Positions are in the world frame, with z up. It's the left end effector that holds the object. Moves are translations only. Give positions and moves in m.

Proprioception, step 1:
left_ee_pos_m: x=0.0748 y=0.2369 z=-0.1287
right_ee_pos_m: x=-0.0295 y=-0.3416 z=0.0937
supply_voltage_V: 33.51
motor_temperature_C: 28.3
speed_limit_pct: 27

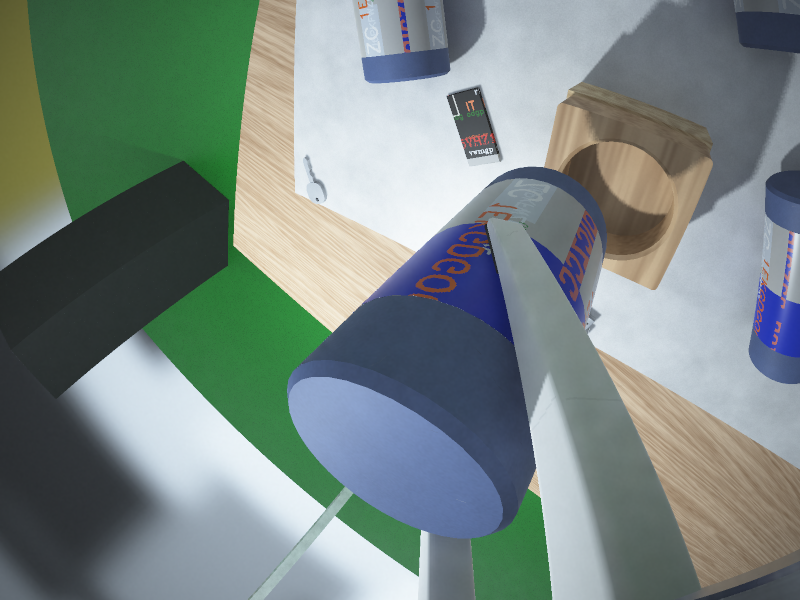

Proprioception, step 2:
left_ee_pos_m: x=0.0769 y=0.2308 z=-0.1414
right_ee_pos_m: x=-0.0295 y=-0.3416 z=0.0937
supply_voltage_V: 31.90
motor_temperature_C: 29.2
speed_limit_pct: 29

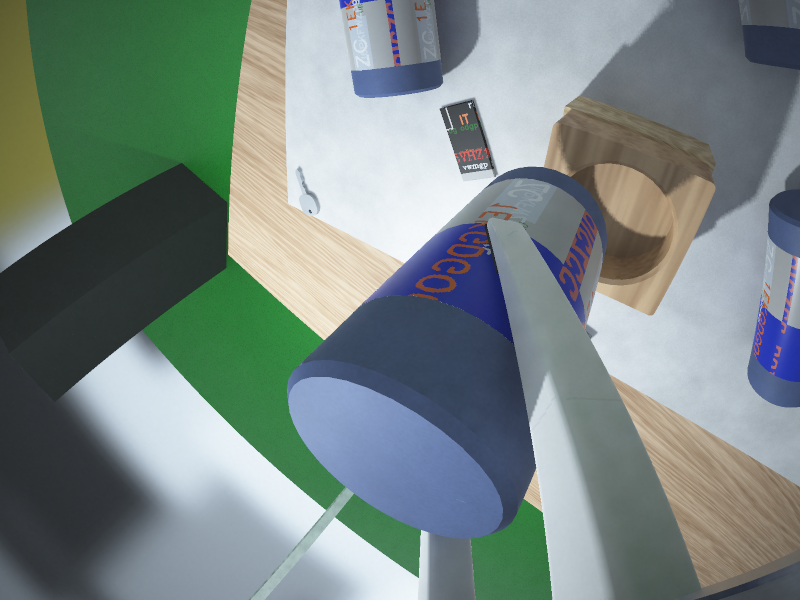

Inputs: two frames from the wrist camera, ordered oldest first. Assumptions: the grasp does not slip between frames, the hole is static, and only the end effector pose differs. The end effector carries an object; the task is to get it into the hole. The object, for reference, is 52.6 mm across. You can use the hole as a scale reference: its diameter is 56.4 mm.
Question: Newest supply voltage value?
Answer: 31.90 V

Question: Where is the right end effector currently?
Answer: x=-0.0295 y=-0.3416 z=0.0937

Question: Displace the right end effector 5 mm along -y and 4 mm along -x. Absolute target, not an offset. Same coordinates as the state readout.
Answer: x=-0.0335 y=-0.3466 z=0.0937
